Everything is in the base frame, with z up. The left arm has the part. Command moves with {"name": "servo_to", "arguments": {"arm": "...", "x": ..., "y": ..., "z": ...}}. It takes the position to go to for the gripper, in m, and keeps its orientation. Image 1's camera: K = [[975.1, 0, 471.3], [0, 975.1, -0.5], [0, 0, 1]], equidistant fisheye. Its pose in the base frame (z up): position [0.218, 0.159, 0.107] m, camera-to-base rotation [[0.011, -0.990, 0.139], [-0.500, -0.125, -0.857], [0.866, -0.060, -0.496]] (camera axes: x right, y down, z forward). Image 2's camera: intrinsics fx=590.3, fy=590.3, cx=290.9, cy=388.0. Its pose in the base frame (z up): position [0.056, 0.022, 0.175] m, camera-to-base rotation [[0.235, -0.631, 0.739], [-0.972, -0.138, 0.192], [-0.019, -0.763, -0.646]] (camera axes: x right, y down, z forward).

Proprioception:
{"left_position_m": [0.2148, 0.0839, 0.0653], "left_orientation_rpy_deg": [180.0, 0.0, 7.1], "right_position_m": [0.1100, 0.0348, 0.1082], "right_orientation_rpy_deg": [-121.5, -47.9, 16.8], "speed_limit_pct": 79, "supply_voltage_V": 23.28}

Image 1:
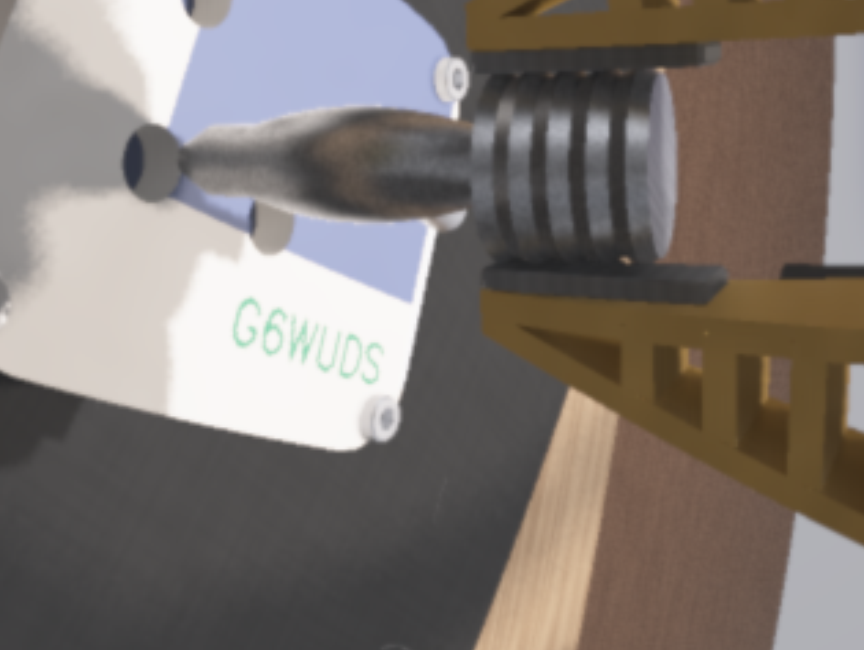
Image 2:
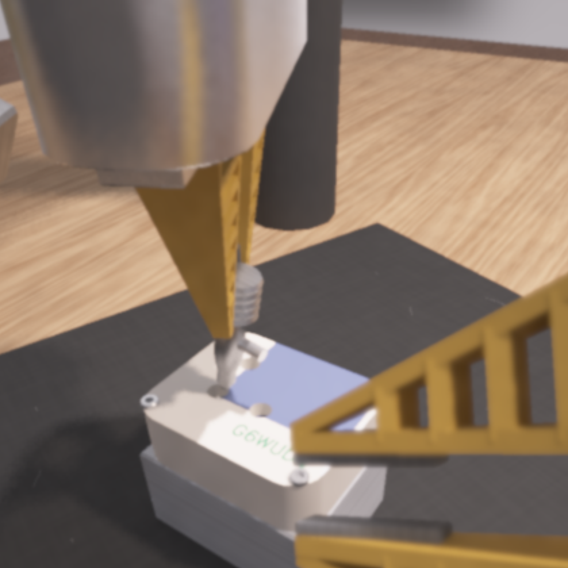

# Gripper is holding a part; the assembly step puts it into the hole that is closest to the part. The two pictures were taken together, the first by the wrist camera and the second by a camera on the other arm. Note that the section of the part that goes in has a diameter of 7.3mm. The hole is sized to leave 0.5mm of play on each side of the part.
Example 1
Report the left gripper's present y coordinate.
0.0839 m
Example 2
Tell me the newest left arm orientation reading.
[180.0, 0.0, 7.1]
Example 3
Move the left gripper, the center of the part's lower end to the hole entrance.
{"name": "servo_to", "arguments": {"arm": "left", "x": 0.2143, "y": 0.0868, "z": 0.0632}}
